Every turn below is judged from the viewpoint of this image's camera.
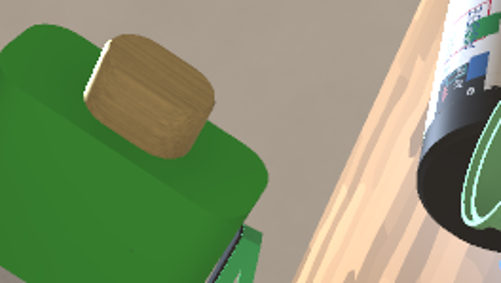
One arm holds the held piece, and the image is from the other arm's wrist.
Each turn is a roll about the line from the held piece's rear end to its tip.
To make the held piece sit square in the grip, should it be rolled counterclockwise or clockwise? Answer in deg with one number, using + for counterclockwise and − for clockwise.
9.7
